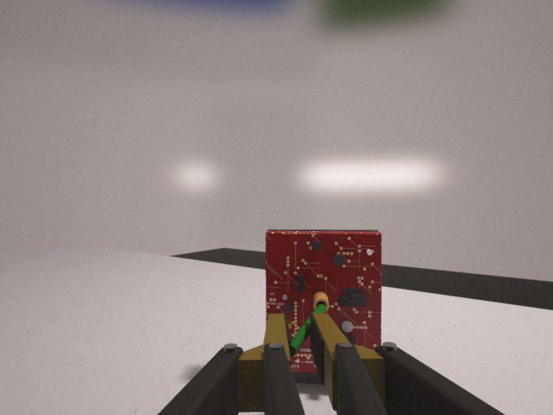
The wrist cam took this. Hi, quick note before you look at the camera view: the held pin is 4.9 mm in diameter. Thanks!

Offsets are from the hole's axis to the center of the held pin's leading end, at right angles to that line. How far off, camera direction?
1.5 mm too close to the camera.
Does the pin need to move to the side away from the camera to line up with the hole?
Yes
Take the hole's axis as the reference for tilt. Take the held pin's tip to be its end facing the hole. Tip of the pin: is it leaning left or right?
Right.
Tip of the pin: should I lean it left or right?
Left.
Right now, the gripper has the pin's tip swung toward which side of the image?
Right
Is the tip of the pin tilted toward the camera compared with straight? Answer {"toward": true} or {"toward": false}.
{"toward": true}
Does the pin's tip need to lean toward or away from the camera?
It needs to lean away from the camera.
